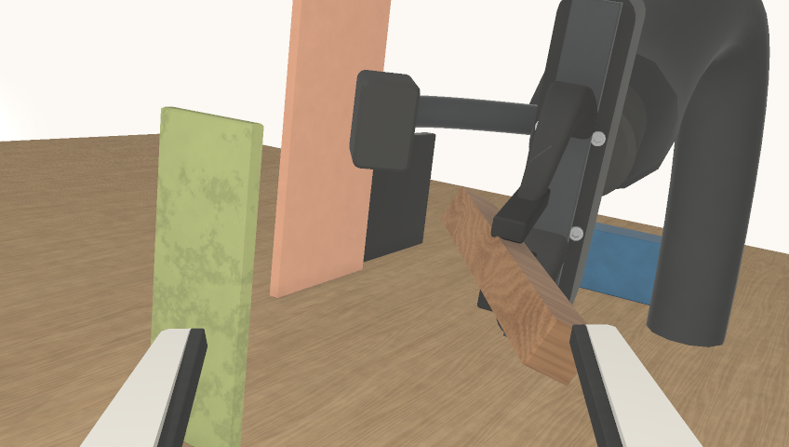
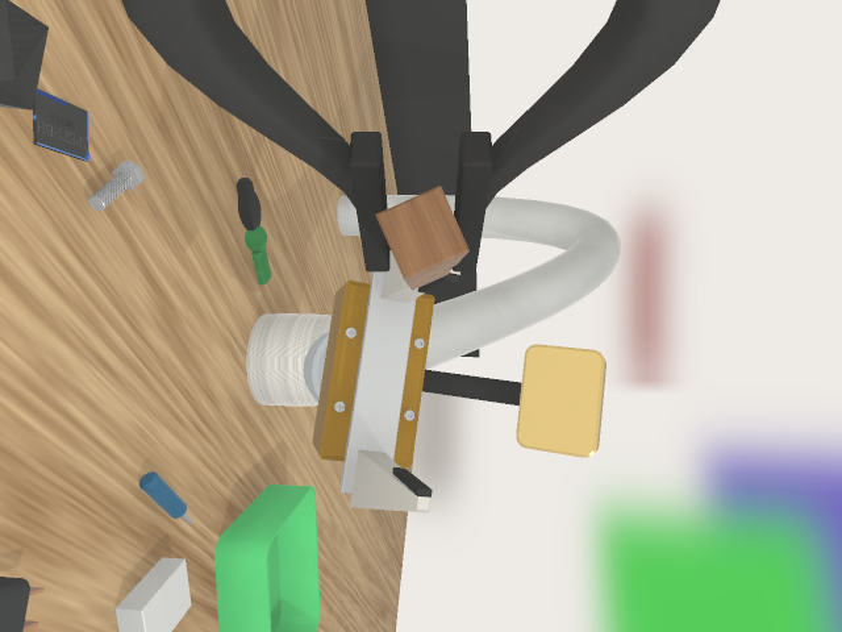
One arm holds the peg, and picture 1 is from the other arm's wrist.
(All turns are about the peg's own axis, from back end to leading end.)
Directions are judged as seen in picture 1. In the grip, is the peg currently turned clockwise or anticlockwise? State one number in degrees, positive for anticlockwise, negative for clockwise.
-24
